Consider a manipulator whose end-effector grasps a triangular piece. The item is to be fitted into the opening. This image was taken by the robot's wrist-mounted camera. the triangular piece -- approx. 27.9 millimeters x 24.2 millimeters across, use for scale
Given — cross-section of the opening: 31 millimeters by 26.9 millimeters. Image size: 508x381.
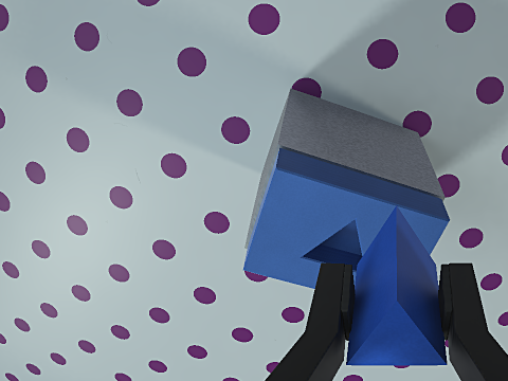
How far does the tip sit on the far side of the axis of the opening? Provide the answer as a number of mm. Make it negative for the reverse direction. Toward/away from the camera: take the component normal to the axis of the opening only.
-31
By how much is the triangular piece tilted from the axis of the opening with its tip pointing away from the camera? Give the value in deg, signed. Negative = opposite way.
4
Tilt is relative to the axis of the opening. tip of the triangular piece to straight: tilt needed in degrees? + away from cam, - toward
-4°
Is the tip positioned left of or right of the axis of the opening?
right
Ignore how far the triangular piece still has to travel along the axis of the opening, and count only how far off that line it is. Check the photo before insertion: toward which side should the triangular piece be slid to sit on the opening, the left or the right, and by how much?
The left, 22 mm
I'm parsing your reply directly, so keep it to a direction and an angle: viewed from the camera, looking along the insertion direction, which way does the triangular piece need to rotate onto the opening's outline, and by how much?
clockwise 23°
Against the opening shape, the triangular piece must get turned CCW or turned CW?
CW
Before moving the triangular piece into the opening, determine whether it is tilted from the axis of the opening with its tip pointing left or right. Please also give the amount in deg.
right, 7°
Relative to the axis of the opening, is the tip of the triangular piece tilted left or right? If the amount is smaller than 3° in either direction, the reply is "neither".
right
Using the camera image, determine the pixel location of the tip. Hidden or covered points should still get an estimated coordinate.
(396,245)
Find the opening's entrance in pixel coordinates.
(341,251)
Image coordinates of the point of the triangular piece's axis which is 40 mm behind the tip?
(396,326)
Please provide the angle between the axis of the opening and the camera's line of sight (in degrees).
38°
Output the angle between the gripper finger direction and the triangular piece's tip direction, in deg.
14°
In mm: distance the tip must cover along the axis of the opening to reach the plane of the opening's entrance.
41 mm
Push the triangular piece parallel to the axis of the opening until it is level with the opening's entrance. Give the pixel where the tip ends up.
(383,186)
